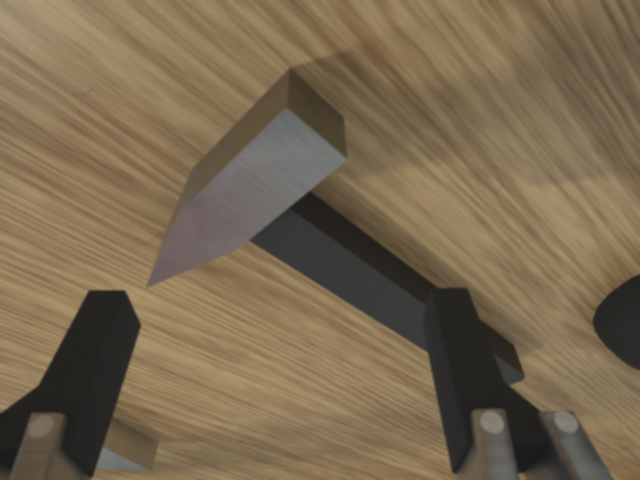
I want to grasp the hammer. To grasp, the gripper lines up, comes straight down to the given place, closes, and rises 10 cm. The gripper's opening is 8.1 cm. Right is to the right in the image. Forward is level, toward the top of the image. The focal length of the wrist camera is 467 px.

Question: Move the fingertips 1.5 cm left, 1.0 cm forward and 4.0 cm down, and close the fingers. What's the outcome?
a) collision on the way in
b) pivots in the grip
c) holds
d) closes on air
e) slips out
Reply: c
